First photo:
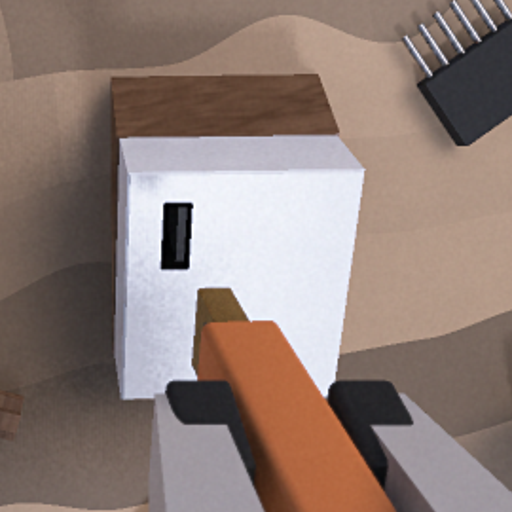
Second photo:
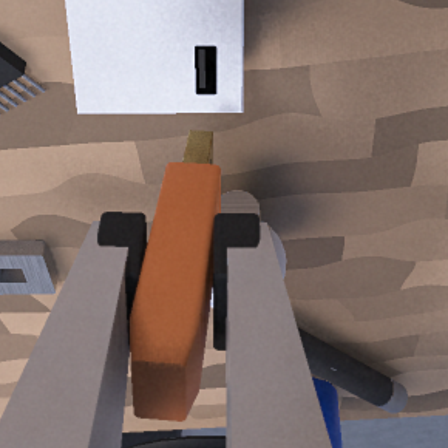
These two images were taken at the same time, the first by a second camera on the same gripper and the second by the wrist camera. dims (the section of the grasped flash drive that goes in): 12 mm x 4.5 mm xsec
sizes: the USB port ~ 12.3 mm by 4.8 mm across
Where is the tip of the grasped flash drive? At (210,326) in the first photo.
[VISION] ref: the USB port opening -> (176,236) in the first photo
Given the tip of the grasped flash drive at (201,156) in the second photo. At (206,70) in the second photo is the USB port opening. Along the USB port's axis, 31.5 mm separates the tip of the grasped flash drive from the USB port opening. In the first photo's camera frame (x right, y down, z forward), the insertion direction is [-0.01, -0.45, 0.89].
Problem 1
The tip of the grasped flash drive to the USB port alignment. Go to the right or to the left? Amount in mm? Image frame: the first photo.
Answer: Left, 0.9 mm
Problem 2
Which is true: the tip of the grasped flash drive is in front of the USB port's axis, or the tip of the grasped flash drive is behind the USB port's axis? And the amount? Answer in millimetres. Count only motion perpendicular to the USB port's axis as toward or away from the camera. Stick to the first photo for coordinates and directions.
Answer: In front, 1.1 mm
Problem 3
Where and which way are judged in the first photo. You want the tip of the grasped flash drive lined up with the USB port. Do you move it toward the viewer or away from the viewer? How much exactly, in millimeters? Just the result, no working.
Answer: Away, 1.1 mm
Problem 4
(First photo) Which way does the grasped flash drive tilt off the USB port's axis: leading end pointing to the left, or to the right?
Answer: Left
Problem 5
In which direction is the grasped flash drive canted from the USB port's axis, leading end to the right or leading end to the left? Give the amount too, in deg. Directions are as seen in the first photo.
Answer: Left, 5 deg
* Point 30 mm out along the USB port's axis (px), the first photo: (204,328)
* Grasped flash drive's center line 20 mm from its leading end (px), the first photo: (252,408)
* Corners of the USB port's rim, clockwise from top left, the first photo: (163,202), (193,201), (189,270), (160,270)
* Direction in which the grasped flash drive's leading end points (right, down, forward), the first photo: [-0.09, -0.43, 0.90]
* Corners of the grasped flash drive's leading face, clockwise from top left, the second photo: (189,129), (213,130), (212,182), (189,181)
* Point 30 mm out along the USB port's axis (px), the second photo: (203,146)
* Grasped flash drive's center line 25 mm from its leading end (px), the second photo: (185,246)
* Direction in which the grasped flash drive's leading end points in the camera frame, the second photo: [0.09, -0.51, 0.85]
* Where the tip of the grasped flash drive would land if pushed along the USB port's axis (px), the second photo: (203,75)
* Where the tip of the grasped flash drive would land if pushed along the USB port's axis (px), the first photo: (179,229)
